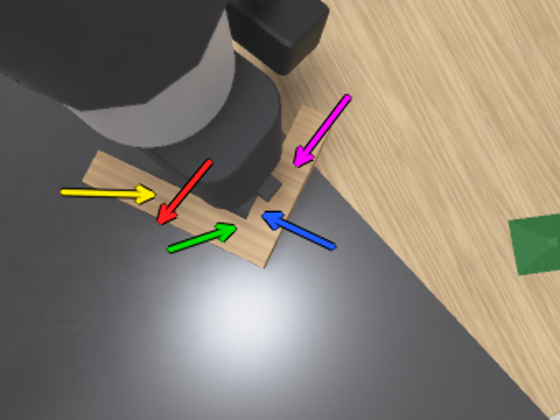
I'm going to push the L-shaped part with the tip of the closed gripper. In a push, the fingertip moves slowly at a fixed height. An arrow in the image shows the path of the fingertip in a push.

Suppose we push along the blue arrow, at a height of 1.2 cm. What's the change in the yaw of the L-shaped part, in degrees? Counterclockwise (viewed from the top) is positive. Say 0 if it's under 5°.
0
